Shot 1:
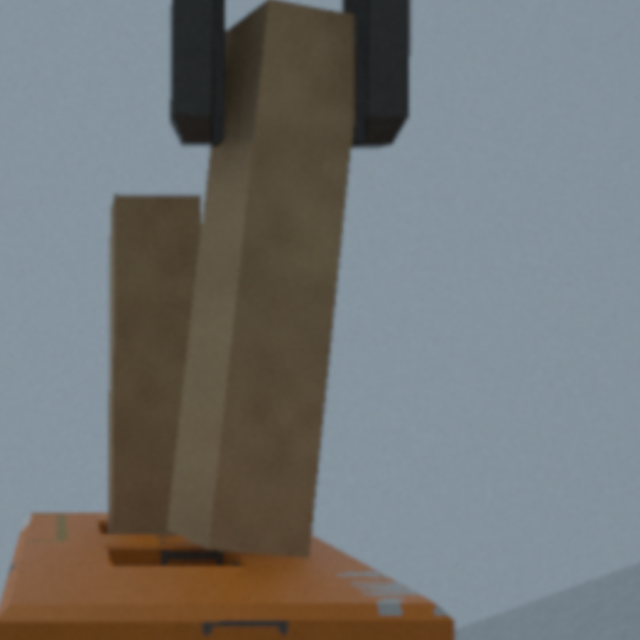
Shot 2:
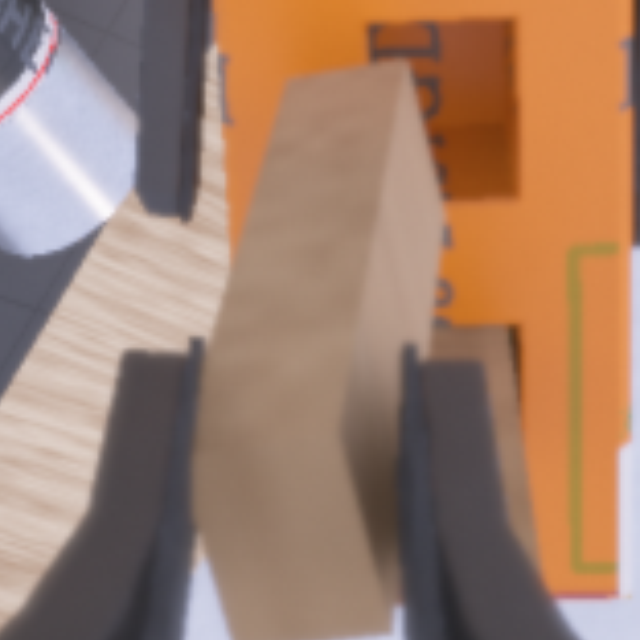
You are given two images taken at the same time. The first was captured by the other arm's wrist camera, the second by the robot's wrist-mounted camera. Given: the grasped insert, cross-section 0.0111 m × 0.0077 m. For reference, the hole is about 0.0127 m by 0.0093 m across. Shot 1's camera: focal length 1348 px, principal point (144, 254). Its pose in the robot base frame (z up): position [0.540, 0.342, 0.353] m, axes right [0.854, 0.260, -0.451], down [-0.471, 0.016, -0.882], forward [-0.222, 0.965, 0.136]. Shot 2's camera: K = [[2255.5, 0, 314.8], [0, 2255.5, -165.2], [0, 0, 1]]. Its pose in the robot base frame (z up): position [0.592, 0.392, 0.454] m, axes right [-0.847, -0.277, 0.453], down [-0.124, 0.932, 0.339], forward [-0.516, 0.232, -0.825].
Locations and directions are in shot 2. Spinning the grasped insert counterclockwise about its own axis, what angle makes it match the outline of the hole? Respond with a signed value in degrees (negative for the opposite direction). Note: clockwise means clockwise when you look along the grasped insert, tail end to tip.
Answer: -11

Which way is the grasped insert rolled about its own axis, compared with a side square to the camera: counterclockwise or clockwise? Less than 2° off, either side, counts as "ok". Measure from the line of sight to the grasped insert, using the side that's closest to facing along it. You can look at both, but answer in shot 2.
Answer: Counterclockwise

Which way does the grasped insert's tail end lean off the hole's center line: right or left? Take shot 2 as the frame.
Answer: Left

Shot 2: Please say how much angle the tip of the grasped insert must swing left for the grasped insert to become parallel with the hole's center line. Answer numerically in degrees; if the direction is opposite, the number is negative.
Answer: 6

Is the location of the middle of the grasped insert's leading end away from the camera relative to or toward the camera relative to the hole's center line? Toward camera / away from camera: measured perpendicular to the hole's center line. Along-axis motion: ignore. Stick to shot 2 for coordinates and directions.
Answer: Away

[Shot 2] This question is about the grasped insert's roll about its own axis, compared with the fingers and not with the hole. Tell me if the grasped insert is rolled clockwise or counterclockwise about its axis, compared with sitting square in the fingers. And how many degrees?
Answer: Counterclockwise, 15°
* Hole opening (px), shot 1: (172, 555)
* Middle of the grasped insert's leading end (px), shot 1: (235, 543)
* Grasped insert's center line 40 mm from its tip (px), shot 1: (290, 31)
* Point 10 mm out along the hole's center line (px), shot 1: (172, 419)
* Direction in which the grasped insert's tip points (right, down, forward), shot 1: [-0.12, 0.99, -0.11]
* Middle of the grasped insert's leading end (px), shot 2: (366, 147)
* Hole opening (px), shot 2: (442, 113)
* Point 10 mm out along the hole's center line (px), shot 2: (451, 189)
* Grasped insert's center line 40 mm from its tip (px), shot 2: (286, 539)
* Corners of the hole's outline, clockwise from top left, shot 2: (365, 24), (514, 18), (517, 200), (373, 206)
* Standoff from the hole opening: 1 mm
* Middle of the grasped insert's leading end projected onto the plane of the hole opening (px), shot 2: (366, 142)
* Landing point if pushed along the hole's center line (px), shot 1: (235, 552)

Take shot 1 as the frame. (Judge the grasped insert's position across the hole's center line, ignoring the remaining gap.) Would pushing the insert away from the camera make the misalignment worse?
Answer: Yes

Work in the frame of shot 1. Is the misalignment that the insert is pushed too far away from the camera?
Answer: Yes
